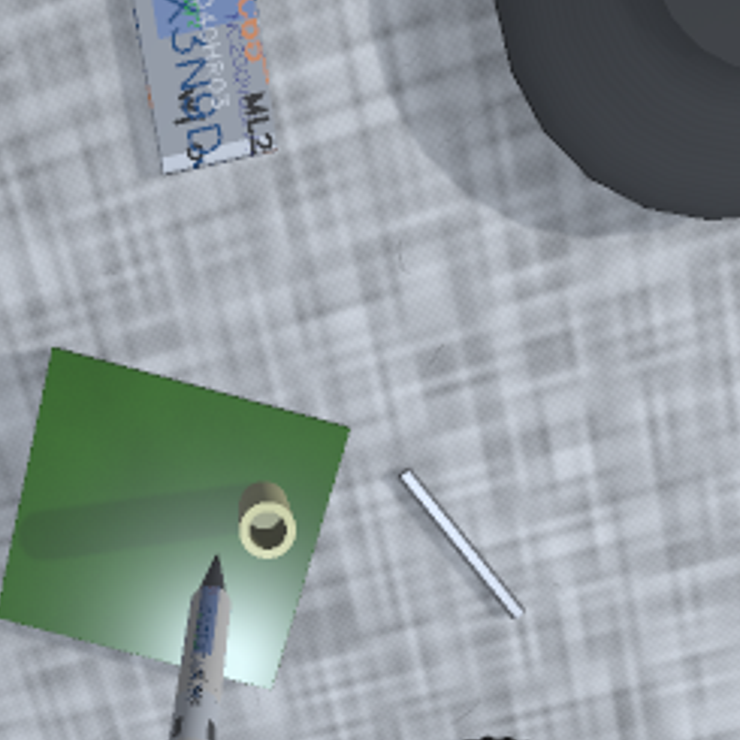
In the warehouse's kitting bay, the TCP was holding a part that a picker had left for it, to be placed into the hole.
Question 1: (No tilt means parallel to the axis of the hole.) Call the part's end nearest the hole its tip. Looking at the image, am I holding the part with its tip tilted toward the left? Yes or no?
No

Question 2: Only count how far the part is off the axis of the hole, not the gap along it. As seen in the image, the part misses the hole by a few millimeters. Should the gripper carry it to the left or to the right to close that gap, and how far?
To the right, 10.5 mm

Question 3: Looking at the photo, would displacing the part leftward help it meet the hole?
No

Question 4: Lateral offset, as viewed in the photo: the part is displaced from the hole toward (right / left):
Left

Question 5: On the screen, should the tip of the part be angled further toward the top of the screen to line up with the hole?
No

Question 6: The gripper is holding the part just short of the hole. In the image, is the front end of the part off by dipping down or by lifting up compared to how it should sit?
up

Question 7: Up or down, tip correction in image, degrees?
Down 21°

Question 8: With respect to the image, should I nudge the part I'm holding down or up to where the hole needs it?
up
